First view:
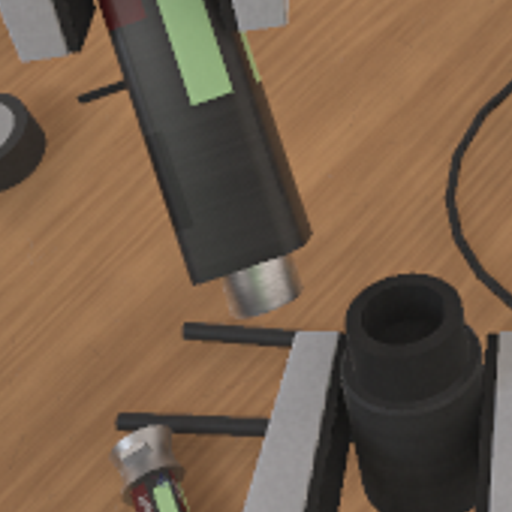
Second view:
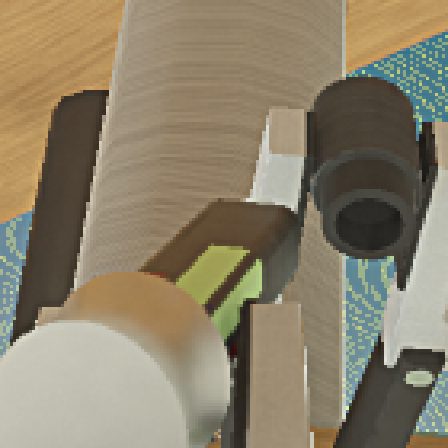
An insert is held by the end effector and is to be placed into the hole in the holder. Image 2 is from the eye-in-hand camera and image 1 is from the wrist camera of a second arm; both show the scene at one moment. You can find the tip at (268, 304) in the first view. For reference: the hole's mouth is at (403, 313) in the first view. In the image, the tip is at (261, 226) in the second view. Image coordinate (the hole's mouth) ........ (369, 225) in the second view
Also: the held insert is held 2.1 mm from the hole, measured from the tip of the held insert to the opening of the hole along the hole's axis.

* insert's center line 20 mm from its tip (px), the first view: (212, 134)
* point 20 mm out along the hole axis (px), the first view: (379, 164)
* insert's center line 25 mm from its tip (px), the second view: (206, 289)
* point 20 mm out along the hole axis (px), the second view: (377, 339)
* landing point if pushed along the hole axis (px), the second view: (261, 215)
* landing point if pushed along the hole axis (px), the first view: (272, 318)
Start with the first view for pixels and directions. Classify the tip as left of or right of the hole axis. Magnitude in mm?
14.4 mm left
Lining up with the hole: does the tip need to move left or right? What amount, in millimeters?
14.4 mm right
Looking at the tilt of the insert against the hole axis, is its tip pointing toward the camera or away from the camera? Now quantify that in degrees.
28 degrees toward
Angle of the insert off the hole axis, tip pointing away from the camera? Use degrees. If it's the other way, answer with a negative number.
-28
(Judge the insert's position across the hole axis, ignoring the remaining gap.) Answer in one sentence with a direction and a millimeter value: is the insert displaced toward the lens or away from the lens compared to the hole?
It is displaced 4.3 mm away from the lens.
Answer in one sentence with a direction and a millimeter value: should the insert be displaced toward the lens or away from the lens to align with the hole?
It should be displaced 4.3 mm toward the lens.
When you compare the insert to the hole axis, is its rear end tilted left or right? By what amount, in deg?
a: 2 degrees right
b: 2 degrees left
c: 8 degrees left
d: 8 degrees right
c
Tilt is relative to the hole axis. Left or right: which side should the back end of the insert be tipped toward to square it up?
Right
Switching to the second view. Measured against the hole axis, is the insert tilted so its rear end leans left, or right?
left
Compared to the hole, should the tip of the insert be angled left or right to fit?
Left.
